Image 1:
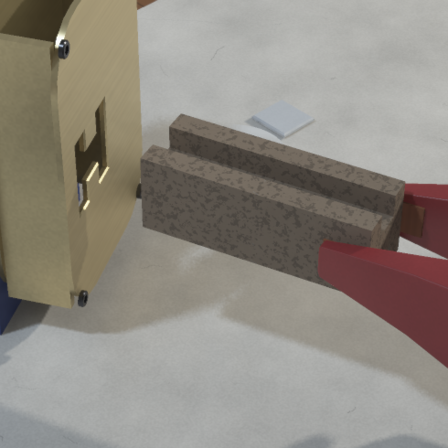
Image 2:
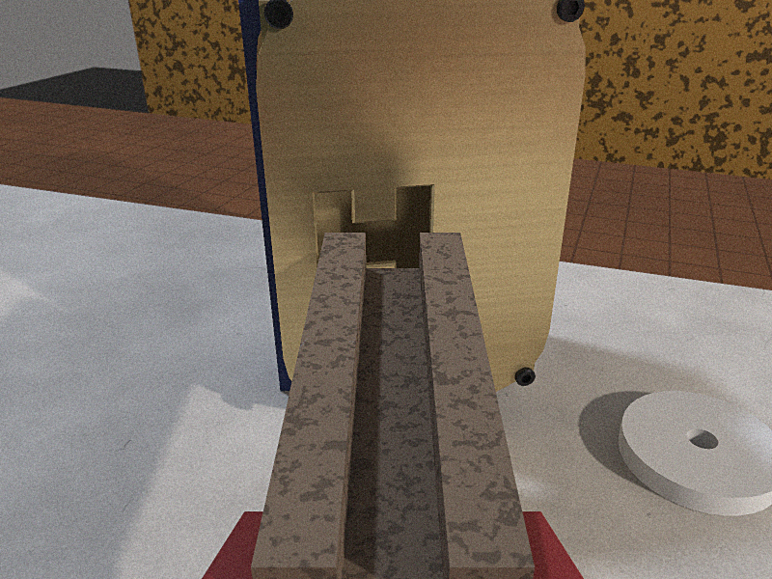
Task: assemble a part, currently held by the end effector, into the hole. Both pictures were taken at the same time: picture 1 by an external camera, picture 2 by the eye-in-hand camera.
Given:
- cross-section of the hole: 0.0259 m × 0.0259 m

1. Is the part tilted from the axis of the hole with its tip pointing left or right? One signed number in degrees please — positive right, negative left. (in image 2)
10
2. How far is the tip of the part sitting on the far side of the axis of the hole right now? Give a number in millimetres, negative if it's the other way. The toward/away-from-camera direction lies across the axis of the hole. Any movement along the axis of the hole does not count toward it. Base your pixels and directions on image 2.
0
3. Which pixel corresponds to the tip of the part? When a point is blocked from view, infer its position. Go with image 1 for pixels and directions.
[161, 170]
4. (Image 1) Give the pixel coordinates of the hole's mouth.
[92, 157]
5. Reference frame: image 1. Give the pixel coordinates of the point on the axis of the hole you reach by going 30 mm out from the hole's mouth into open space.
[187, 174]
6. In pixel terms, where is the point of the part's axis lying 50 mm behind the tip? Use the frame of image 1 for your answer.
[313, 217]
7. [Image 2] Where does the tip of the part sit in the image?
[392, 291]
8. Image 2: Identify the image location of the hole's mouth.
[375, 244]
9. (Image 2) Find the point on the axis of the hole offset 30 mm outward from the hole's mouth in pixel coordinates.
[400, 311]
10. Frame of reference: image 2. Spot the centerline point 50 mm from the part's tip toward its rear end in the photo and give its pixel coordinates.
[392, 480]
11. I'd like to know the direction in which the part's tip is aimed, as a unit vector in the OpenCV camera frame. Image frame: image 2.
[0.00, -0.49, 0.87]
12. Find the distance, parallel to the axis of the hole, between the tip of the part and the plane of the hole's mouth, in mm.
22 mm
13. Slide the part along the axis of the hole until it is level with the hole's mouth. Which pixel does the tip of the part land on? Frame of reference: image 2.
[375, 244]
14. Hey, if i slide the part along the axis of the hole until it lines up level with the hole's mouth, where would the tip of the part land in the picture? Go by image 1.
[92, 157]
